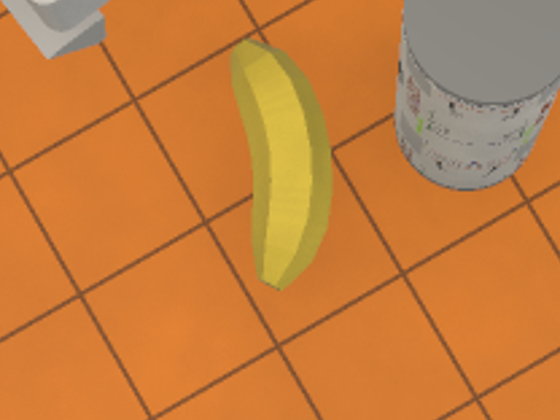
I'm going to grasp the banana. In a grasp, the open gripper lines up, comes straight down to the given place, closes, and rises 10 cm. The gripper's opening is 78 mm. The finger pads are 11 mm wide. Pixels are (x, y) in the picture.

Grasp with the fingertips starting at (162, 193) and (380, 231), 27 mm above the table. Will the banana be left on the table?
Yes.
